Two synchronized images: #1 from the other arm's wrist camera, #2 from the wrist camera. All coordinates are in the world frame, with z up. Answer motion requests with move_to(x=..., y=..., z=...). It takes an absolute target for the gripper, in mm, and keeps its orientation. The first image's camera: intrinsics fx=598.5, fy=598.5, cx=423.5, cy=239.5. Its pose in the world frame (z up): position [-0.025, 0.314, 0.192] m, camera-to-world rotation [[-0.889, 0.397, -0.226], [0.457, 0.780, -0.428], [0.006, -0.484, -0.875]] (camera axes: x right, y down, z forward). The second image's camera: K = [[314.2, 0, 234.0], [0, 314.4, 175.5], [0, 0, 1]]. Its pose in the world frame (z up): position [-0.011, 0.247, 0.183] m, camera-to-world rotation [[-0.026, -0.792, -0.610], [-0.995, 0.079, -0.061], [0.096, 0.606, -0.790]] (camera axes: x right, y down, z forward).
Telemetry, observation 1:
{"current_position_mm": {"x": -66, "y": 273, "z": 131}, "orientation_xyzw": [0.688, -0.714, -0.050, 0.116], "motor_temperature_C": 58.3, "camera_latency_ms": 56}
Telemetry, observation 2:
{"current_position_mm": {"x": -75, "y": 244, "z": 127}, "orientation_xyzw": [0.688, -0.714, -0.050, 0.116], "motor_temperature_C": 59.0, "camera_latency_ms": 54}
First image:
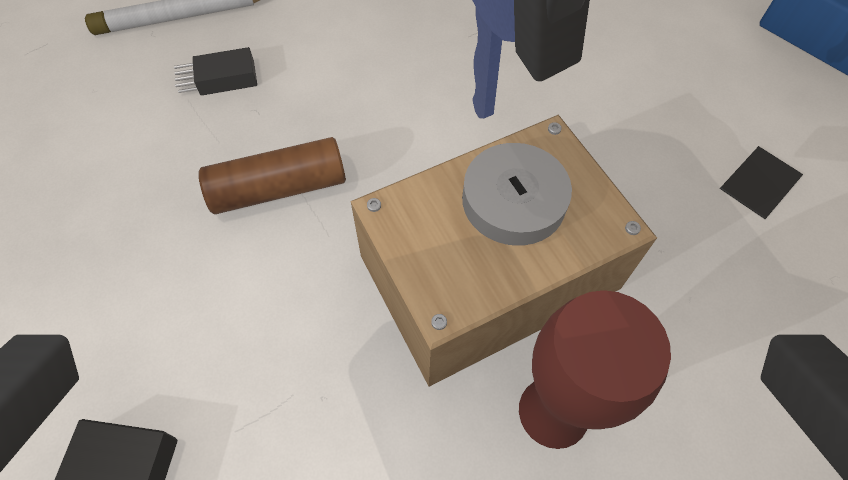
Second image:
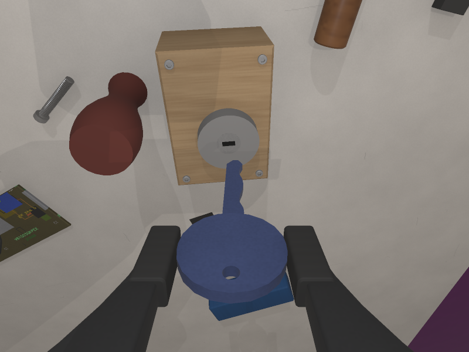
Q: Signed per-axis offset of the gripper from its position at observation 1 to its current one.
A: {"x": -9, "y": -29, "z": -4}
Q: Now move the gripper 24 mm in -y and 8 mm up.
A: move_to(x=-75, y=220, z=135)
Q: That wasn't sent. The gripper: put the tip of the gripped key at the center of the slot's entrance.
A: move_to(x=-92, y=244, z=86)
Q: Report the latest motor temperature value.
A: 59.0 C
